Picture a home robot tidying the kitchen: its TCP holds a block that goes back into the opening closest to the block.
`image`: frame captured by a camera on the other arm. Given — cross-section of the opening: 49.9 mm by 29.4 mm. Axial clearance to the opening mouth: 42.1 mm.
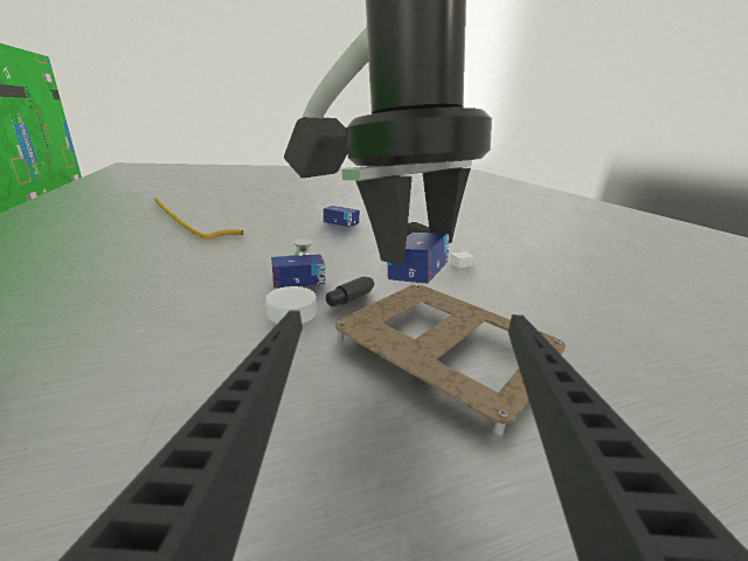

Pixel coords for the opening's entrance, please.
[418, 317]

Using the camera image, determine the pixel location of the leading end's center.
[420, 270]

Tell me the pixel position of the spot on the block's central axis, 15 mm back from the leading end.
[419, 248]

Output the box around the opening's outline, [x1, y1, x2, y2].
[381, 299, 452, 338]

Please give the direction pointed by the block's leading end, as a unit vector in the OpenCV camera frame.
[0.06, 0.94, 0.33]

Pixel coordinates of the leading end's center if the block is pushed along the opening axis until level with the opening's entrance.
[413, 324]

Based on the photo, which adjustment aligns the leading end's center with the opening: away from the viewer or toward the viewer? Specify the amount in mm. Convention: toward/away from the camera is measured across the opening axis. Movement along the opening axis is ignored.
12.2 mm away

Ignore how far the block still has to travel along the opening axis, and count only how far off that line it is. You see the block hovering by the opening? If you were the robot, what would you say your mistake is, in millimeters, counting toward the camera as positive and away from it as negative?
+12.2 mm

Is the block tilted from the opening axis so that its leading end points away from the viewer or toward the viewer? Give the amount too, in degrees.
3.9° toward

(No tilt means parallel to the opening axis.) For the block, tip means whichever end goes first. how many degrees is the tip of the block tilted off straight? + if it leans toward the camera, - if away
+3.9°

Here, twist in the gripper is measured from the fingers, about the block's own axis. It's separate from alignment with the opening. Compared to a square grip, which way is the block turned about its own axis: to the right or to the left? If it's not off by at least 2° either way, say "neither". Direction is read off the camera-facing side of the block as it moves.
Right

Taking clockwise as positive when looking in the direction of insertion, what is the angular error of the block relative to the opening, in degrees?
-16.1°

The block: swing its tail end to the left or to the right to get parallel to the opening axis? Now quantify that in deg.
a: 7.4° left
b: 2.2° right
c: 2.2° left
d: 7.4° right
d

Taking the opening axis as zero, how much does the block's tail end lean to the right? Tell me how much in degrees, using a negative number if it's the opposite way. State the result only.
-7.4
